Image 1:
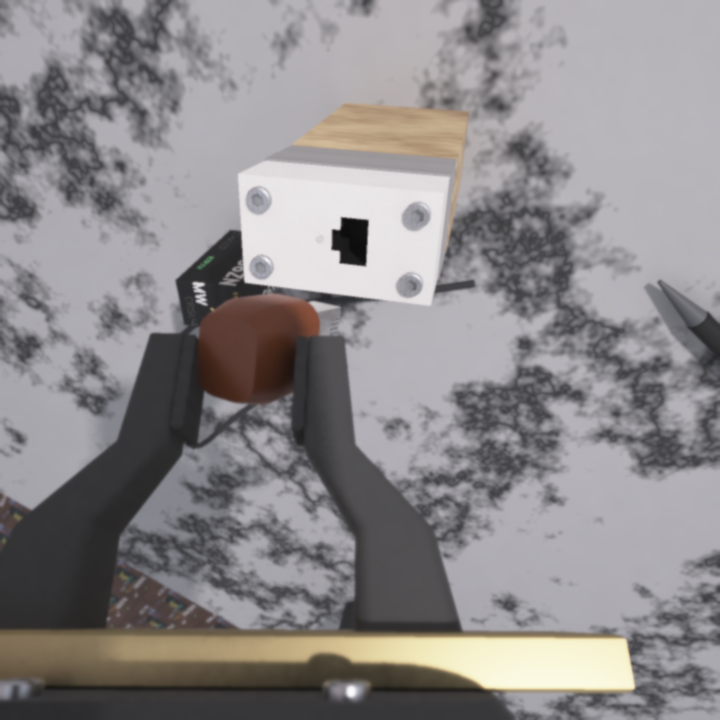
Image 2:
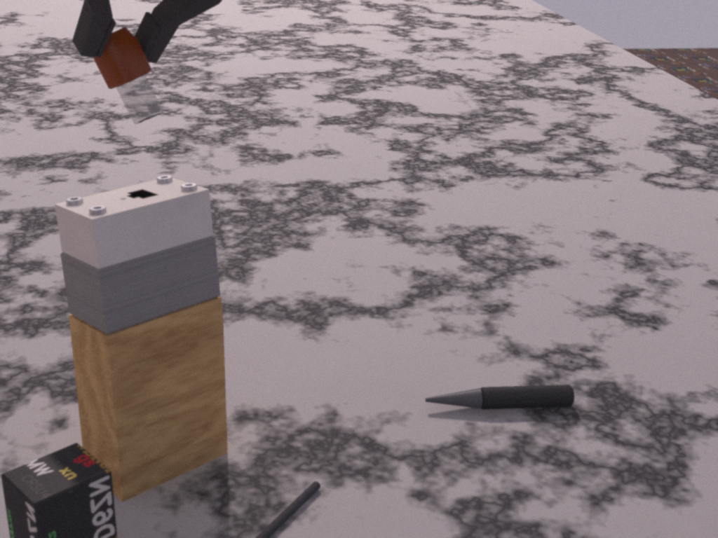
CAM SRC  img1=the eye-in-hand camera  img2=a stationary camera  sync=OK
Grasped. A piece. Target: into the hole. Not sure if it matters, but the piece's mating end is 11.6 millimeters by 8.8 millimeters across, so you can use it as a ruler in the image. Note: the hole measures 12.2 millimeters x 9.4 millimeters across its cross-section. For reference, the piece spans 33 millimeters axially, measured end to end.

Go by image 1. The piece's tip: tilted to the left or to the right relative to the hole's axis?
right
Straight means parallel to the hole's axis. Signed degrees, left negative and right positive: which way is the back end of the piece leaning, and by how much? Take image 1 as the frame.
-14°
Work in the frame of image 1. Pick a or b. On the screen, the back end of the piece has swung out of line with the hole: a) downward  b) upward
b
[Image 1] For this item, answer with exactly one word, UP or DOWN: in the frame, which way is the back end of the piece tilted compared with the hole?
UP
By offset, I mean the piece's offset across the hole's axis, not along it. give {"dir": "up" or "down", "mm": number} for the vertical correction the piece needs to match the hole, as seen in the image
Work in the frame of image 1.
{"dir": "up", "mm": 9.8}
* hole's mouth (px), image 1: [353, 242]
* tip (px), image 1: [324, 330]
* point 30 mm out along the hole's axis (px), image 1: [322, 285]
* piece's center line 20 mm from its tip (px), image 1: [271, 345]
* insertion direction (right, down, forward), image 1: [0.20, -0.48, 0.85]
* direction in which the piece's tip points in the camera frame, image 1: [0.42, -0.18, 0.89]
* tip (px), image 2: [149, 117]
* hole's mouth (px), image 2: [142, 193]
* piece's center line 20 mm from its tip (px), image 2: [124, 67]
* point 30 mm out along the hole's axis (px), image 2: [133, 117]
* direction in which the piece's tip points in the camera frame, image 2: [0.39, 0.87, 0.30]
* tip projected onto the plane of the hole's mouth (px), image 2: [158, 198]
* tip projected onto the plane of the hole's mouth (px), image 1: [355, 279]
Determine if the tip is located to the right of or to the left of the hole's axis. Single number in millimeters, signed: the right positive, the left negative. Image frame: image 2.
5.6
